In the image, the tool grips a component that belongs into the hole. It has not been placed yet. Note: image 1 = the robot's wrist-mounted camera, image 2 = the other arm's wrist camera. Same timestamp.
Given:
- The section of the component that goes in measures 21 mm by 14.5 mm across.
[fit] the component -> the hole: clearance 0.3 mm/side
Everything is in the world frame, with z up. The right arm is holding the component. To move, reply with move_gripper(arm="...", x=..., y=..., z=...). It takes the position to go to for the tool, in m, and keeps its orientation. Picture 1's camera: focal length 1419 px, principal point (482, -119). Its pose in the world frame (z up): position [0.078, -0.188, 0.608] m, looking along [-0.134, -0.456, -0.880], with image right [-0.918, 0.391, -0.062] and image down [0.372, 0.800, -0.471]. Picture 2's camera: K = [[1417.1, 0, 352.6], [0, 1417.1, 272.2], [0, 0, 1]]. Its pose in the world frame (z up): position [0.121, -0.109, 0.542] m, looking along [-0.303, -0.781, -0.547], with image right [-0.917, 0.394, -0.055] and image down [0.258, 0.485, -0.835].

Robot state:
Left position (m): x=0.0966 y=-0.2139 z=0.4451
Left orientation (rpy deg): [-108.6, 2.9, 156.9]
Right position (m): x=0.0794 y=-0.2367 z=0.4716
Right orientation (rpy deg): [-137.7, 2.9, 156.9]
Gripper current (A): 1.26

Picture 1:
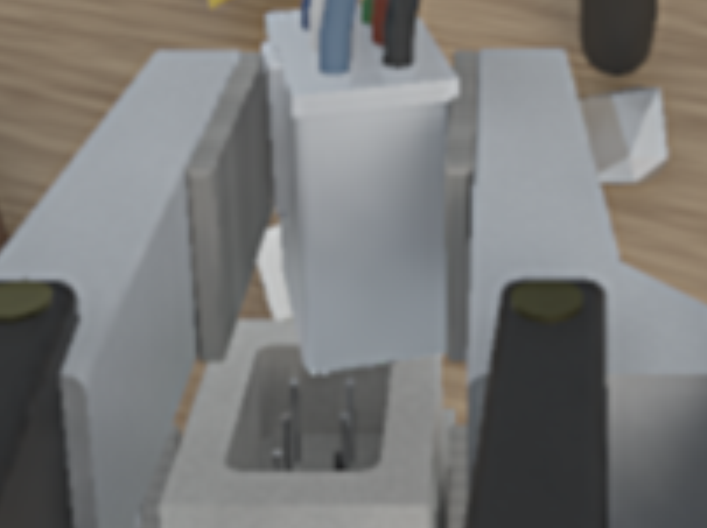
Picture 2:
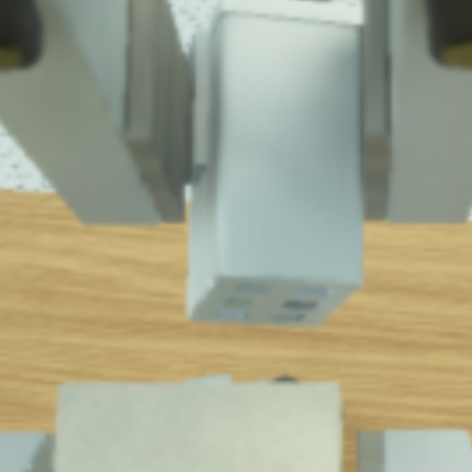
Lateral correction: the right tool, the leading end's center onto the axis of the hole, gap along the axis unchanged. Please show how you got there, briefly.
Now at x=0.0794 y=-0.2367 z=0.4716
Move by x=0.0050 y=-0.0020 z=0.0004
x: 0.0794 + 0.0050 = 0.0844
y: -0.2367 - 0.0020 = -0.2387
z: 0.4716 + 0.0004 = 0.4720
=> move_gripper(arm="right", x=0.0844, y=-0.2387, z=0.4720)
